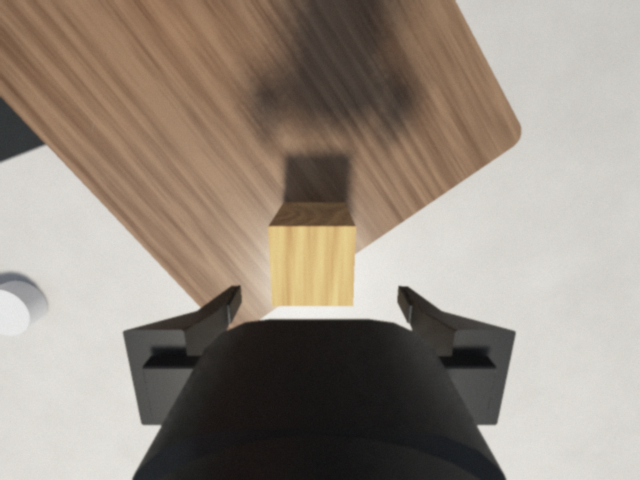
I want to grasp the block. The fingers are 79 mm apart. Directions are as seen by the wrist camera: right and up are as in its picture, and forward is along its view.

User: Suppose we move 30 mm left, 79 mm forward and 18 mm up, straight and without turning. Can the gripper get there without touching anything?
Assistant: No.

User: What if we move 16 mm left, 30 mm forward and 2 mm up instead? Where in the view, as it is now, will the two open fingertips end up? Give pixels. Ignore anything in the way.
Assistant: (228, 281) and (359, 281)

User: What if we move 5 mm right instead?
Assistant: (251, 294) and (406, 294)

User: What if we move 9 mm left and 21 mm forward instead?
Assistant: (235, 287) and (372, 287)
